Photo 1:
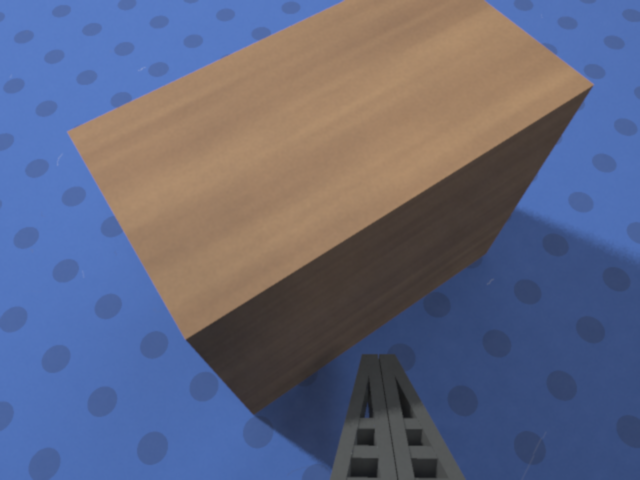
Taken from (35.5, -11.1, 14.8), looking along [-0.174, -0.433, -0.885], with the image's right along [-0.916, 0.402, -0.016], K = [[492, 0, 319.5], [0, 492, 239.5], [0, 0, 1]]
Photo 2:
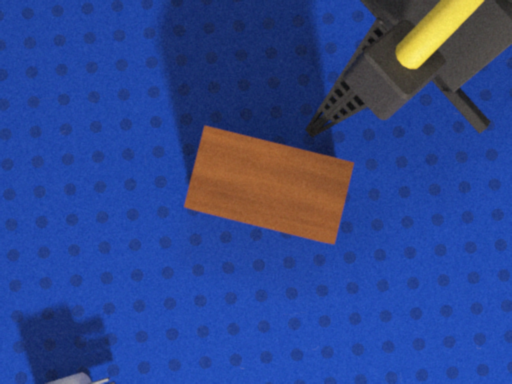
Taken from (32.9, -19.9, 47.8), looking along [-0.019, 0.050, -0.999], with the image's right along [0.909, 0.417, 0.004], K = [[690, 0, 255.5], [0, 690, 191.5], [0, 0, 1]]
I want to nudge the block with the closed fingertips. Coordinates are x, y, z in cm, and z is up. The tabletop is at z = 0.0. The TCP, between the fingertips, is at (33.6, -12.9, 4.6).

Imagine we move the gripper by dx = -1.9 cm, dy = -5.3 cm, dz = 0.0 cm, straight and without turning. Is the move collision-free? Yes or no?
No

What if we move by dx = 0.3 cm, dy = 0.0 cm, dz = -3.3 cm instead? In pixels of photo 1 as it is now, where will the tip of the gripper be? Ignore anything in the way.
(355, 401)

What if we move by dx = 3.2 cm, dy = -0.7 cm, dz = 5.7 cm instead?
(104, 299)
